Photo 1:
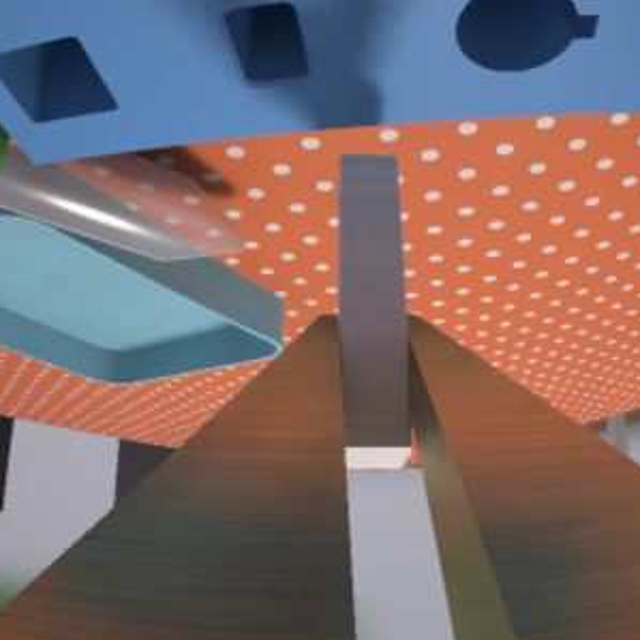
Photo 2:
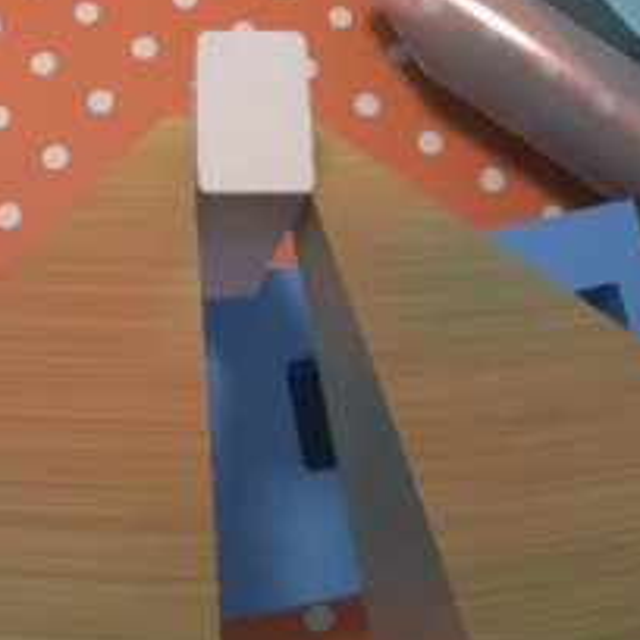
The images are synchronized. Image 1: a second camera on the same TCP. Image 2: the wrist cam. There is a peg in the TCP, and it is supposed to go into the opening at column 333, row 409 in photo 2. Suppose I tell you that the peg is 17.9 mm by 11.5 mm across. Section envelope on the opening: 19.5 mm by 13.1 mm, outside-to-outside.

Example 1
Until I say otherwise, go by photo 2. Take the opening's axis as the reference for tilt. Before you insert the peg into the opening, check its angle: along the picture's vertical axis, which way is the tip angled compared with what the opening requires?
Up
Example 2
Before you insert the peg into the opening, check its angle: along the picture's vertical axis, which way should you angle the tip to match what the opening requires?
Down
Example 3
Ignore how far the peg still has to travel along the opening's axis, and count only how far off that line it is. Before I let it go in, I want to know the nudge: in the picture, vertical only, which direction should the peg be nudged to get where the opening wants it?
Down
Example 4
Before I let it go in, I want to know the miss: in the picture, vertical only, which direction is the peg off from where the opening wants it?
Up
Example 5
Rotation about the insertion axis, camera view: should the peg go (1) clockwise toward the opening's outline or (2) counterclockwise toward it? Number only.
2
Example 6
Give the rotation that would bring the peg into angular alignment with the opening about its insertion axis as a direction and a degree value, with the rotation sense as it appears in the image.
anticlockwise 8 deg
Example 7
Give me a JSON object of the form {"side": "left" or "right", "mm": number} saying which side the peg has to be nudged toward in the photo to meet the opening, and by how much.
{"side": "right", "mm": 19.2}
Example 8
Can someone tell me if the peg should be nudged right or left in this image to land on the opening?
It should be nudged right.
